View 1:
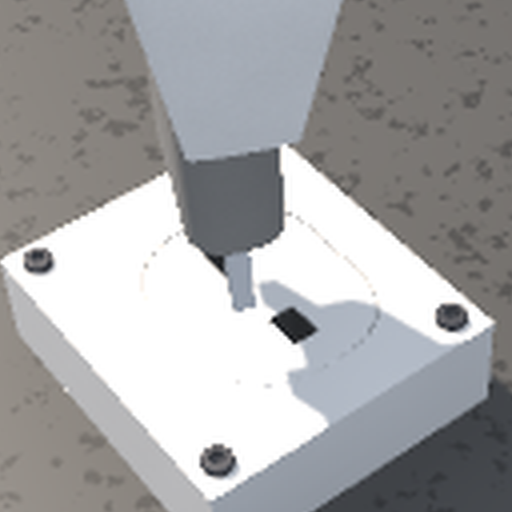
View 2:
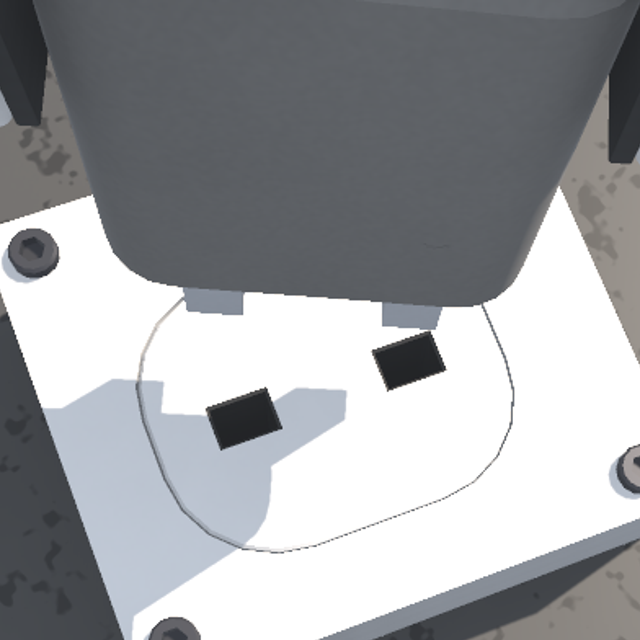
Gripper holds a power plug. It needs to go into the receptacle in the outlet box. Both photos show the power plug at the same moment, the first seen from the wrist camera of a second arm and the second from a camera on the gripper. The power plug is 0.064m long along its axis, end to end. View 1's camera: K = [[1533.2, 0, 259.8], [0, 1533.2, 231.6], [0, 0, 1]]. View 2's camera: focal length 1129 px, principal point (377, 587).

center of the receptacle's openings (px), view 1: (258, 291)
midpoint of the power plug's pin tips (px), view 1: (229, 258)
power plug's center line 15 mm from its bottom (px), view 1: (222, 197)
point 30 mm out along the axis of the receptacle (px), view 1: (249, 174)
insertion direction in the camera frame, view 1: [0.05, 0.71, 0.71]
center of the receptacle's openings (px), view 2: (327, 389)
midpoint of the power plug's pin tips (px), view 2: (313, 306)
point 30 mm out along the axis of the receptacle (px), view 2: (331, 281)
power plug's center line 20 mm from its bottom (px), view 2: (318, 217)
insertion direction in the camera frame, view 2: [-0.06, 0.18, 0.98]
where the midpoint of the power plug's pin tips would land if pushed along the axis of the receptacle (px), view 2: (313, 349)
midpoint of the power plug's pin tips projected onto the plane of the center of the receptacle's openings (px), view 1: (233, 304)
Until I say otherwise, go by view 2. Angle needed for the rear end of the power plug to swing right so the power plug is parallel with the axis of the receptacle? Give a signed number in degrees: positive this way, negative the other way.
-1
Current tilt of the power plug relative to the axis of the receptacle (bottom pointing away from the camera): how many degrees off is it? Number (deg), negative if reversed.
-1
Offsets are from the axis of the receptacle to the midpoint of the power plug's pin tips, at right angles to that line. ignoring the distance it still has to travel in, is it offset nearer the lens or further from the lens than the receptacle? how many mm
further from the lens, 5.2 mm
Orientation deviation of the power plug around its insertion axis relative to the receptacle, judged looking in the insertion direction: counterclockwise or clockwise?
clockwise
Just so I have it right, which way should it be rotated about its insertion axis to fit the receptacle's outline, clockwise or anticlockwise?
Anticlockwise
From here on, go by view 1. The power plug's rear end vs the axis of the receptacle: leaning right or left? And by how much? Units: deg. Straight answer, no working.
1° left
